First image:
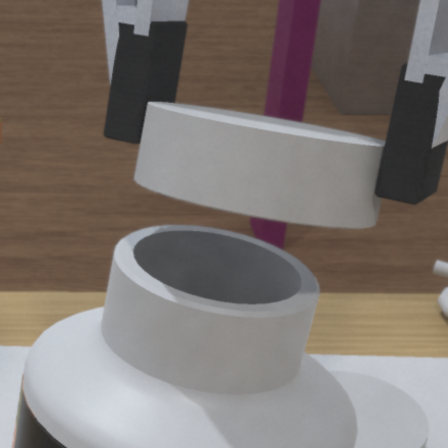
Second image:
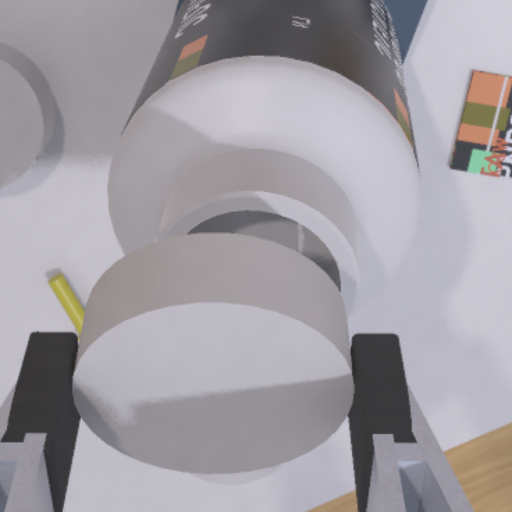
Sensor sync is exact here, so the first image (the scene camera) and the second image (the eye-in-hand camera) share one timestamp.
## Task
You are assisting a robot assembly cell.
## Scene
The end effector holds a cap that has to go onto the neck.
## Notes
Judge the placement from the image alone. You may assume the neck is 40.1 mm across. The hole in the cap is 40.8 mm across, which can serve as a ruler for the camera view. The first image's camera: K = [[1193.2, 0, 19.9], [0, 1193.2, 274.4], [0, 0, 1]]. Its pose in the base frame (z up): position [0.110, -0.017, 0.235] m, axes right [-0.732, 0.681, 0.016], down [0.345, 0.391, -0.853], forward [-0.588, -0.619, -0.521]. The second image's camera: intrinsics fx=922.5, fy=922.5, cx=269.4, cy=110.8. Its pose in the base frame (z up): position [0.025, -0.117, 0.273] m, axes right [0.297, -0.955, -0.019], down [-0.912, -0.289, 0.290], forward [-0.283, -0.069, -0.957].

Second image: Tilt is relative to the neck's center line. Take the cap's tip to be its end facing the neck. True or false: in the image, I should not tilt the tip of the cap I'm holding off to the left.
True

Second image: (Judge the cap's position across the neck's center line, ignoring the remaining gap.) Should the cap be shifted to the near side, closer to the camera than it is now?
No

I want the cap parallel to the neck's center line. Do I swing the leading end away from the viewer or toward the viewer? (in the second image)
away

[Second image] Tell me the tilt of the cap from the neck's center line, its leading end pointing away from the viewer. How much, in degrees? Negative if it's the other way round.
-11
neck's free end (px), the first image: [217, 265]
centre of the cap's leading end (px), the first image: [253, 200]
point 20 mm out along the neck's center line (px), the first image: [238, 168]
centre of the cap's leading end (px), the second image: [216, 324]
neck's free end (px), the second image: [253, 285]
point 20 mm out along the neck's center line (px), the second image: [243, 356]
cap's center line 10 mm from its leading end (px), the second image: [214, 372]
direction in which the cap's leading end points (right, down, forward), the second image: [-0.02, -0.61, 0.79]
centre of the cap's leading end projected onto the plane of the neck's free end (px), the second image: [226, 269]
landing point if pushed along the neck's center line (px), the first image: [235, 278]
